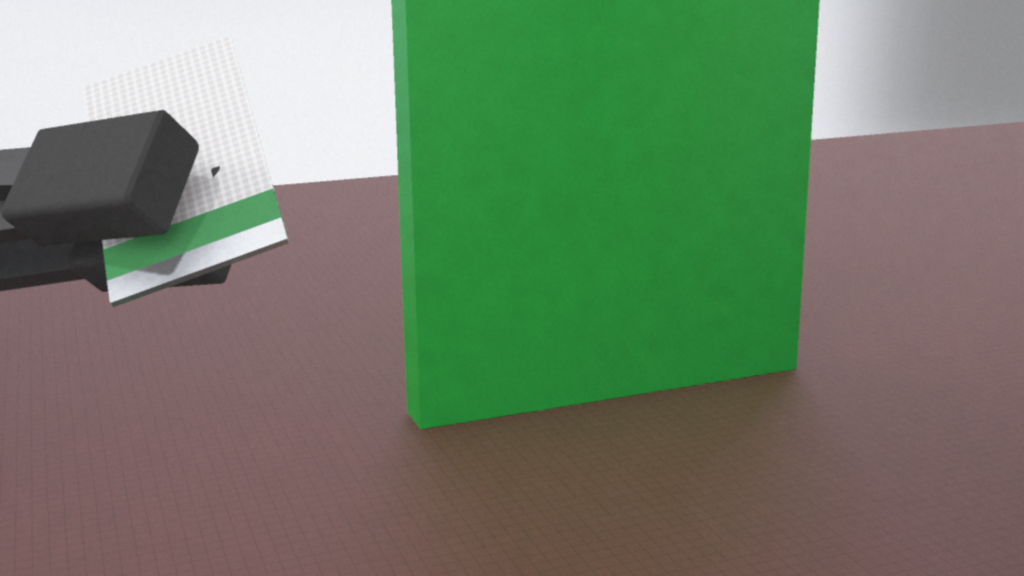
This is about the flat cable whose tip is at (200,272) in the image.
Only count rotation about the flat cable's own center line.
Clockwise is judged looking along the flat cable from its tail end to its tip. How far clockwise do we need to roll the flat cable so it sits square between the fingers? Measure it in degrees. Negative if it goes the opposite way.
16

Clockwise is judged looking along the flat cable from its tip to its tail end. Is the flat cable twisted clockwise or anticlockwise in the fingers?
clockwise

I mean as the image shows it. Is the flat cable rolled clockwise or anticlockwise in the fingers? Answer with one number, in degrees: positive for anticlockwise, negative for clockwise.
-16
